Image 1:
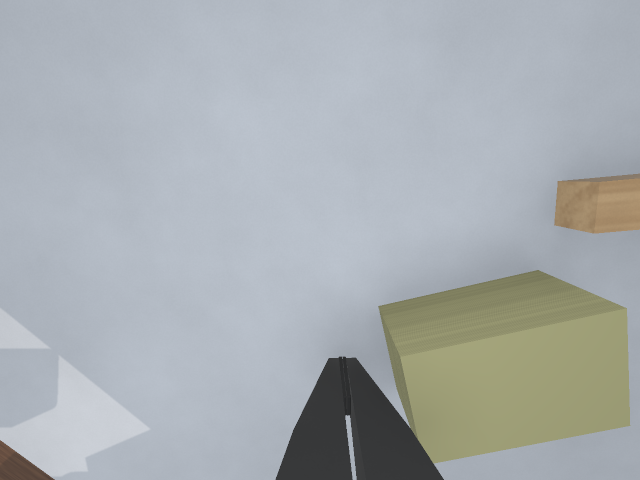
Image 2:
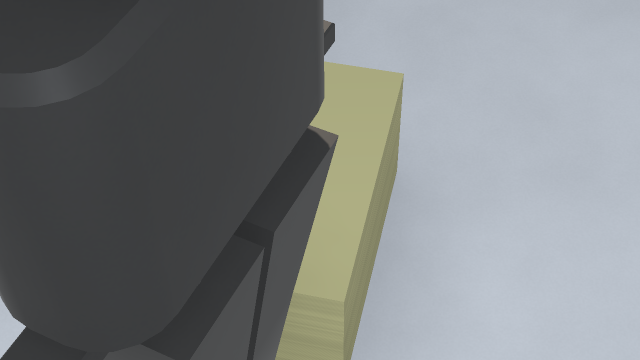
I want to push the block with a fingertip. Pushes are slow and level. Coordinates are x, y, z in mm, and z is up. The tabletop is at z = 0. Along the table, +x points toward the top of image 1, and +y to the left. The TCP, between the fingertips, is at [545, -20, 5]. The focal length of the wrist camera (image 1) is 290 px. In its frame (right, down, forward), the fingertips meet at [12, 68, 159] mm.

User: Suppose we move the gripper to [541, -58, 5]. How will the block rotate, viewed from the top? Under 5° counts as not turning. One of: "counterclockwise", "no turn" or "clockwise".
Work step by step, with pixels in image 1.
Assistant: The push goes from [342, 364] to [411, 371].
In image 1, it goes mostly right.
The center of mass is at [486, 357]. Projected to the push's height, it's at [468, 337].
The push's line passes below the center of mass.
Pushing right, below the center of mass, turns it counterclockwise.
Answer: counterclockwise
